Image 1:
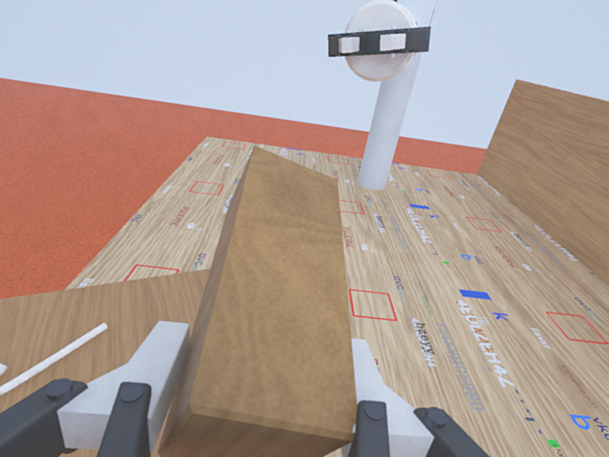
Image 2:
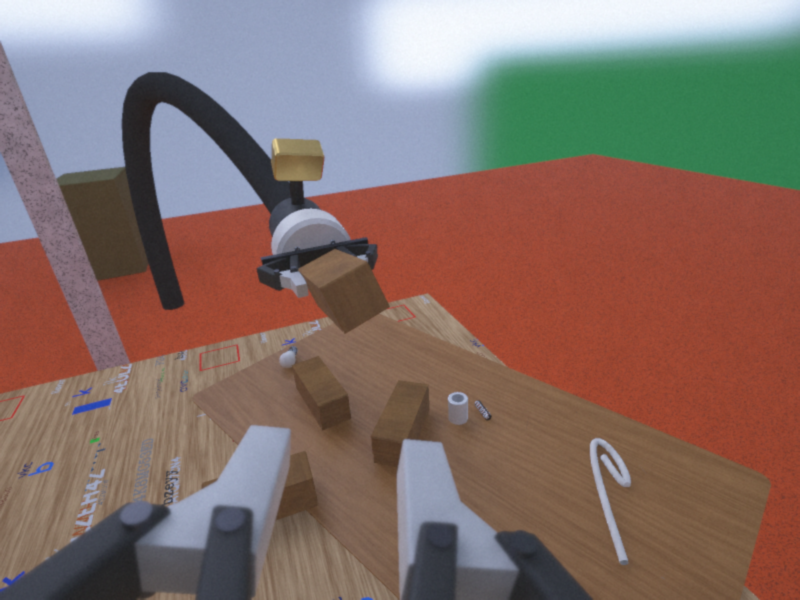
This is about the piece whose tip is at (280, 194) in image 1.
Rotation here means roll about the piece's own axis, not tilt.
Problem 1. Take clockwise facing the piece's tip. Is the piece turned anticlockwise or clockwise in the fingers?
Anticlockwise
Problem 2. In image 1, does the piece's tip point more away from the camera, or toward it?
Away
